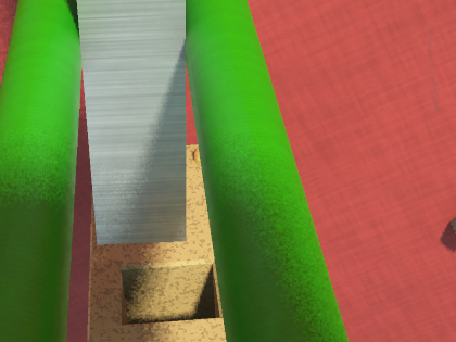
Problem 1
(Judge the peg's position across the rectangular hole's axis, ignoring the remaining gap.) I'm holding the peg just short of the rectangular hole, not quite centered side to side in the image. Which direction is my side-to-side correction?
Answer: Rightward.
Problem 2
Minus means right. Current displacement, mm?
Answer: 3.5 mm
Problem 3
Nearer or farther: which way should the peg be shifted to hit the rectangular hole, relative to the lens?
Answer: Nearer
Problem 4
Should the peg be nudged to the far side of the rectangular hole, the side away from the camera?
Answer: No
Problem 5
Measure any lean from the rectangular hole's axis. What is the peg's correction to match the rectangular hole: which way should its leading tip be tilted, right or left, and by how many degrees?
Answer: Right, 3 degrees
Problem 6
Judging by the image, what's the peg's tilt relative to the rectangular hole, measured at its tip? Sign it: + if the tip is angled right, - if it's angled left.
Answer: -3°
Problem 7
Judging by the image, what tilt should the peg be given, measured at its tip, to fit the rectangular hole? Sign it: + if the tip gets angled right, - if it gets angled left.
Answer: 3°
